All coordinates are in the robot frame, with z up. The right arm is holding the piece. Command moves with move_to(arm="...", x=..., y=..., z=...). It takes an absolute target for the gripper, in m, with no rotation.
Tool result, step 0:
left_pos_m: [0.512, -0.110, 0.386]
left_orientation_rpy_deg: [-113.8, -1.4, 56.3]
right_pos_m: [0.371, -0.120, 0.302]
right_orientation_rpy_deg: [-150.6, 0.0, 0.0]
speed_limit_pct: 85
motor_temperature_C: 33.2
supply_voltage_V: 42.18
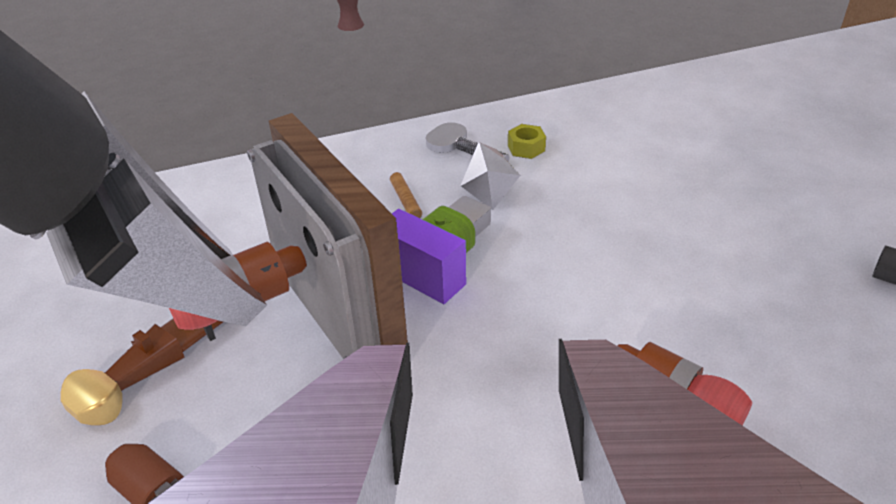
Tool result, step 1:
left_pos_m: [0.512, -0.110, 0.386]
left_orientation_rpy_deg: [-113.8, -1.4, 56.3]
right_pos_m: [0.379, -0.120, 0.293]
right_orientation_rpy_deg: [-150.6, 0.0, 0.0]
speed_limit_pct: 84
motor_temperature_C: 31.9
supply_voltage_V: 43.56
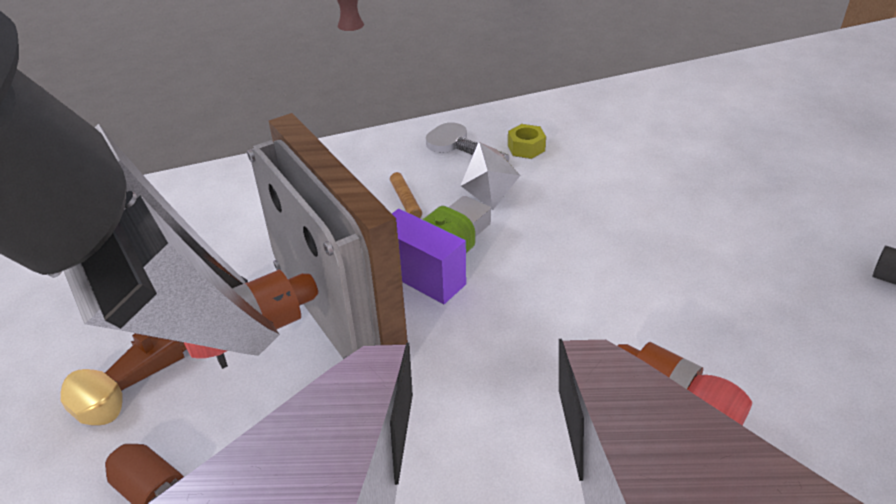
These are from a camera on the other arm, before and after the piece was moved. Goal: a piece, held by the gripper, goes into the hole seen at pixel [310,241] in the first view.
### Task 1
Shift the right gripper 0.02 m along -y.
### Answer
move_to(arm="right", x=0.379, y=-0.140, z=0.293)
